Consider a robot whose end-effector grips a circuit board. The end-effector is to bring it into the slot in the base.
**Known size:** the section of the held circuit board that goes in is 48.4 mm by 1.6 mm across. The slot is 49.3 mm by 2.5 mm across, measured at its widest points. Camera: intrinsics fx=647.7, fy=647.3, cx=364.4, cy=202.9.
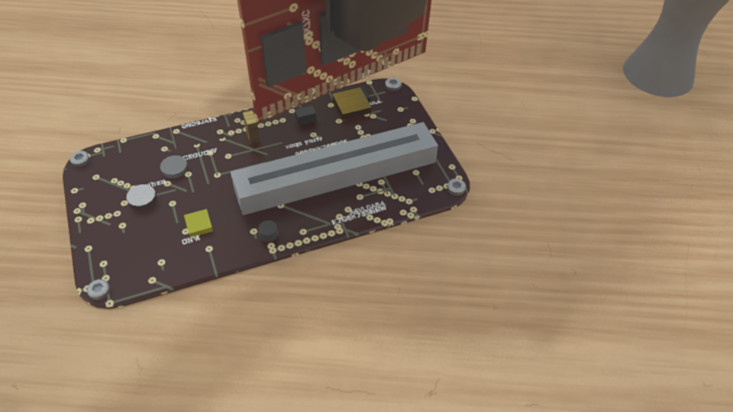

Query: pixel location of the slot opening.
[336, 158]

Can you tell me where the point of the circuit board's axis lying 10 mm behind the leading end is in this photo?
[344, 51]

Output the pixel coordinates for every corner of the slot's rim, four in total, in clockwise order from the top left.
[247, 177], [416, 133], [420, 139], [250, 184]

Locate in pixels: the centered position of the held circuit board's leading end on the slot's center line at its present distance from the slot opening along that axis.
[334, 87]

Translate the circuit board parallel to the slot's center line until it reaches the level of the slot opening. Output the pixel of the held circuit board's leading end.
[345, 155]

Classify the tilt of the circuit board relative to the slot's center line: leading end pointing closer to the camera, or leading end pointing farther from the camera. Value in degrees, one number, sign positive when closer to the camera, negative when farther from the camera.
0

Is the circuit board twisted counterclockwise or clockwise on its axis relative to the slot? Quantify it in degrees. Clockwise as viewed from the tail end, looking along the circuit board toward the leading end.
13° counterclockwise

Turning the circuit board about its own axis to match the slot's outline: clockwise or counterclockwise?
clockwise

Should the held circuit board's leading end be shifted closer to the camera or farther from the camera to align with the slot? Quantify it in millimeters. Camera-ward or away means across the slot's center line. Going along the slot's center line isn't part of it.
1.1 mm closer

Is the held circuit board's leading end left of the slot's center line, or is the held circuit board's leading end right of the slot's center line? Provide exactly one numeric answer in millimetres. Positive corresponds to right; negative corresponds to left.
2.4

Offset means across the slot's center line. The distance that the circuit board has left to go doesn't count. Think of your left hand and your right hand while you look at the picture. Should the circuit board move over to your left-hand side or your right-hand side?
It should move over to the left-hand side.
